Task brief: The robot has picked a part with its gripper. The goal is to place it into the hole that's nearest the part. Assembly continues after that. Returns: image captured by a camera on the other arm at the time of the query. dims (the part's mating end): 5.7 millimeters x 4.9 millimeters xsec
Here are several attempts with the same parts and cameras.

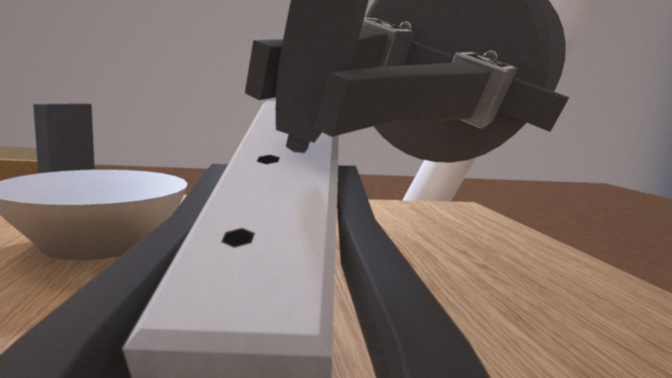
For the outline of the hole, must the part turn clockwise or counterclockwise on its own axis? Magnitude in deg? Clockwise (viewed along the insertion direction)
11° counterclockwise
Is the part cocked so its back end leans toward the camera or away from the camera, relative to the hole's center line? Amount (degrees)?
2° toward
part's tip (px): (296, 148)
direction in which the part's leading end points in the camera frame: [-0.25, 0.84, 0.47]

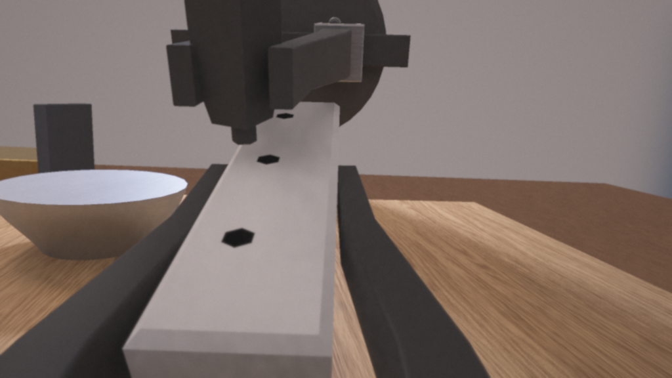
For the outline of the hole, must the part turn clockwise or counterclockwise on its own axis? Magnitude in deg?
23° counterclockwise
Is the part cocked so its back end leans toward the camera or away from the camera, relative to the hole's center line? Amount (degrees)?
3° away
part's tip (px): (244, 141)
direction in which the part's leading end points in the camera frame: [-0.02, 0.90, 0.44]
